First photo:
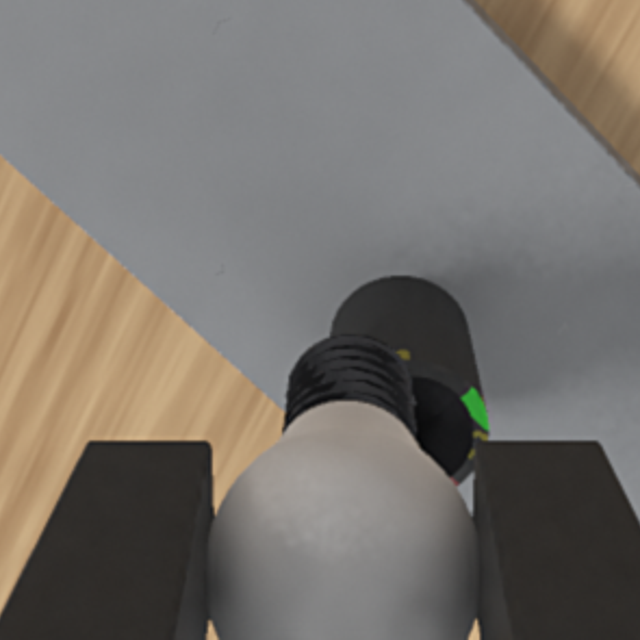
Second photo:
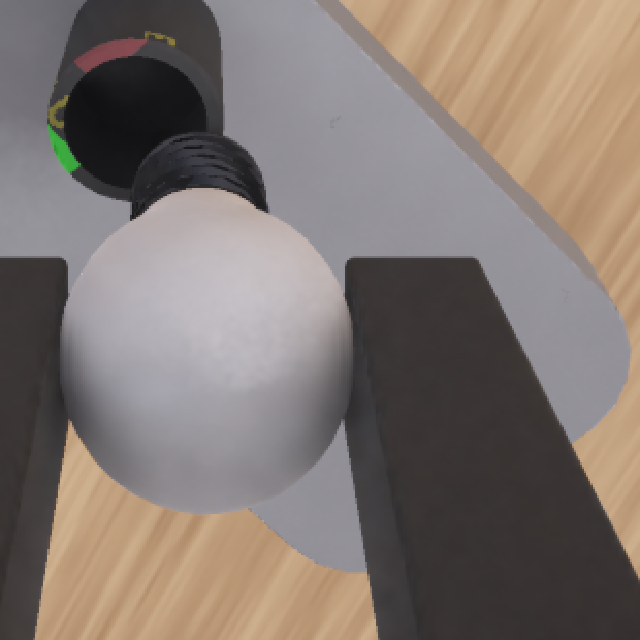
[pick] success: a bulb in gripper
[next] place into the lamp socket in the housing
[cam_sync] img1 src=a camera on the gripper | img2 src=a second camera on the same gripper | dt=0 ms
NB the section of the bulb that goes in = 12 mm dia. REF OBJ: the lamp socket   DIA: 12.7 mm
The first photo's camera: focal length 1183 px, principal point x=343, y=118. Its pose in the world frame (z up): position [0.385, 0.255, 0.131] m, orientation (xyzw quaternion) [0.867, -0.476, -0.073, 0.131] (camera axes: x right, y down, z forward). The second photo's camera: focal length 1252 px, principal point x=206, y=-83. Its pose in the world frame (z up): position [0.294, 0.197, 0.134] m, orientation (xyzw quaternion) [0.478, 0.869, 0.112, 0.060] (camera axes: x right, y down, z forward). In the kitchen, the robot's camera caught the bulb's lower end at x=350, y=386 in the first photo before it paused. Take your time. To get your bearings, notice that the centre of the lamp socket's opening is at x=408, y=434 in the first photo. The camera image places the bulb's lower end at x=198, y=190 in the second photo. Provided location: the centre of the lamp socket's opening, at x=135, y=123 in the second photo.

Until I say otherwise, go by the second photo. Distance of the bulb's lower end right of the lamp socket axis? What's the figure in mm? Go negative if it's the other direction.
5.9
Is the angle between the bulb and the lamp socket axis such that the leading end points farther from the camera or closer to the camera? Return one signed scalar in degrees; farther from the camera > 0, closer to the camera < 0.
1.5
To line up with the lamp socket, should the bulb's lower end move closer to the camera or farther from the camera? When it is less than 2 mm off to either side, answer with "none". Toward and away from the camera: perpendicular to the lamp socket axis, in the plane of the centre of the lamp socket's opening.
closer
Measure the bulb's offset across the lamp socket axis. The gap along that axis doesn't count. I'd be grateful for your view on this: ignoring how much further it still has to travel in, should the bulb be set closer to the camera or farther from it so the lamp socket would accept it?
closer
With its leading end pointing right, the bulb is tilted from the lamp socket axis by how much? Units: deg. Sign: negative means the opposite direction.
-1.5
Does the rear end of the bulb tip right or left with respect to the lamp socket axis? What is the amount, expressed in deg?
right, 1.5 degrees
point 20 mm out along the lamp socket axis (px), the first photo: x=421, y=572
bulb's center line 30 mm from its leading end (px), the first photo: x=341, y=617
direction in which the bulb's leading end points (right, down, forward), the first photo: [0.03, -0.32, 0.95]
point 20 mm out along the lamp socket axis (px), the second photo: x=120, y=237
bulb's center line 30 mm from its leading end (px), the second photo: x=208, y=394
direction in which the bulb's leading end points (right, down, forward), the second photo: [-0.03, -0.23, 0.97]
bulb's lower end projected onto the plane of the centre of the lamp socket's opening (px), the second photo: x=198, y=184
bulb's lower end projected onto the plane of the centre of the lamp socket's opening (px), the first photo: x=350, y=380
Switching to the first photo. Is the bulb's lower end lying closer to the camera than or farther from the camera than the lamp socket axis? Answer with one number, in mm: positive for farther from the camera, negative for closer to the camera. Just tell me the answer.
-6.1
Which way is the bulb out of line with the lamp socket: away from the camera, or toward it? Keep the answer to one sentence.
It is out of line toward the camera.
